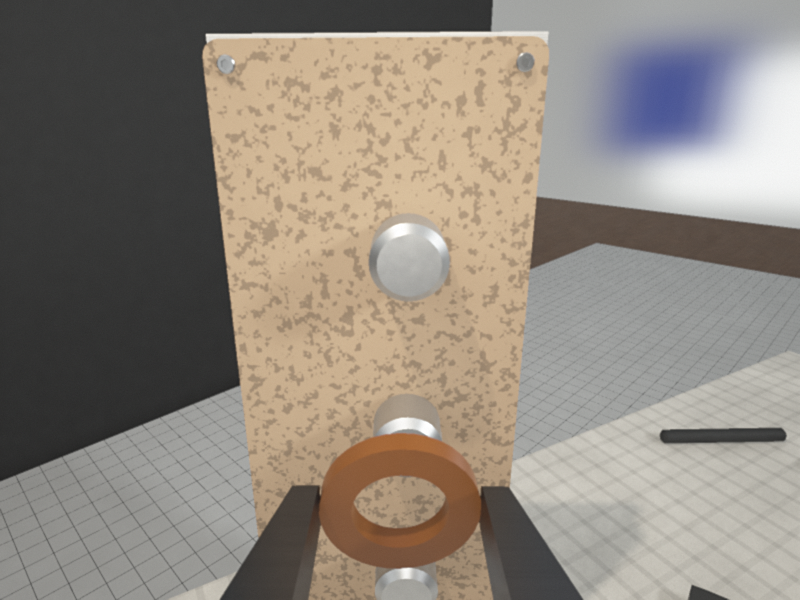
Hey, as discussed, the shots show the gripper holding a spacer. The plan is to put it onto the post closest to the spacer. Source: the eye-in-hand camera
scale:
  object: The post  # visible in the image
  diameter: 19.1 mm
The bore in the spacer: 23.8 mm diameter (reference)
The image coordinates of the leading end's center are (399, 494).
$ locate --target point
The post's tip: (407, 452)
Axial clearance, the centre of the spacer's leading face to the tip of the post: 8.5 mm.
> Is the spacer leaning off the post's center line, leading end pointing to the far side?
No

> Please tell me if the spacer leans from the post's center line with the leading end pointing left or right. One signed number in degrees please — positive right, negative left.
-2

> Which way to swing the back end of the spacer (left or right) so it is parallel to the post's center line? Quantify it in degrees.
Left, 2 degrees

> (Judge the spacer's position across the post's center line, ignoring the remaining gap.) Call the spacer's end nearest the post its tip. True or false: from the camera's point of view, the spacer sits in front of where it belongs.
False

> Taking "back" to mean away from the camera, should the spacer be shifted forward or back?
forward

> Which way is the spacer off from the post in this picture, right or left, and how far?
Left, 2.4 mm

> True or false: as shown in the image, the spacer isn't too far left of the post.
False
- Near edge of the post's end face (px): (407, 428)
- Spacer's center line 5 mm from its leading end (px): (400, 509)
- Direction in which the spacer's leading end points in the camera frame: [-0.03, -0.42, 0.91]
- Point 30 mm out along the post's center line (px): (410, 541)
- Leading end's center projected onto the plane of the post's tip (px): (399, 472)
